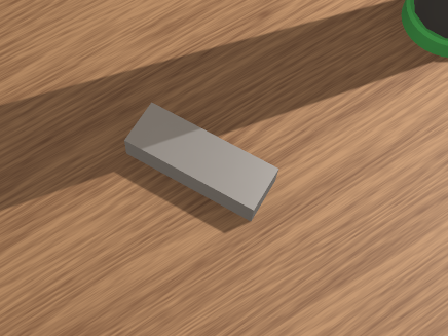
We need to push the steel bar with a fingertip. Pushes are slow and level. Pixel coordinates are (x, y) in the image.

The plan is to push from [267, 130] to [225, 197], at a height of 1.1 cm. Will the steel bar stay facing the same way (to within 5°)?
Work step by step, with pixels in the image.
In the image, it goes mostly down.
The center of mass is at [200, 160].
The push's line passes right of the center of mass.
Pushing down, right of the center of mass, turns it clockwise.
Answer: No.
